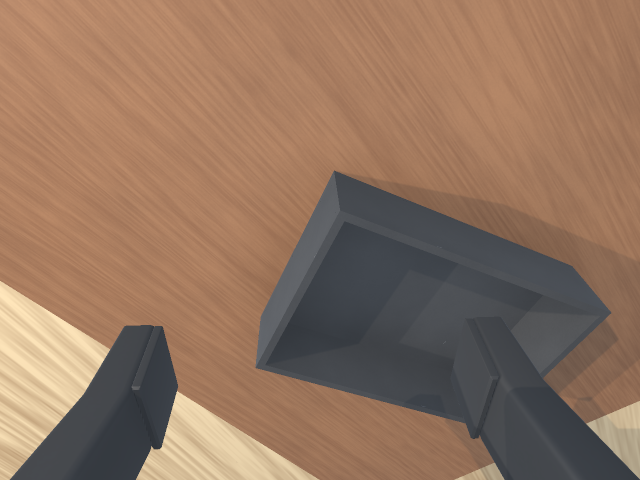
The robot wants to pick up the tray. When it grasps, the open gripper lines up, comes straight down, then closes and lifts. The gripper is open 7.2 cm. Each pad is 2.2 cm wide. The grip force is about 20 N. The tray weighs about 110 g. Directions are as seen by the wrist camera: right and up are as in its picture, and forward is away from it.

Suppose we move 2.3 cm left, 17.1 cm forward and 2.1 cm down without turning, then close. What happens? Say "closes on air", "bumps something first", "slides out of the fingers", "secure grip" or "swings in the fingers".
bumps something first

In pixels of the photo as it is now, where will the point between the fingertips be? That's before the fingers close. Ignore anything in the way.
[281, 318]

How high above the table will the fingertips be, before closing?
-0.9 cm

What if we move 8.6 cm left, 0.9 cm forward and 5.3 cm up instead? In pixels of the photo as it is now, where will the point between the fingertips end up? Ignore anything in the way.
[0, 152]

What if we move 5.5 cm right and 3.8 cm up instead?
[534, 201]

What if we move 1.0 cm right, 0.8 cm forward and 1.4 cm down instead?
[351, 395]

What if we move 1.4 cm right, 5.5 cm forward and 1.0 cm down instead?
[353, 342]

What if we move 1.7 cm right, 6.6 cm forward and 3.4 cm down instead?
[358, 396]

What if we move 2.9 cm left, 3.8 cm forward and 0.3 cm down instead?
[229, 332]
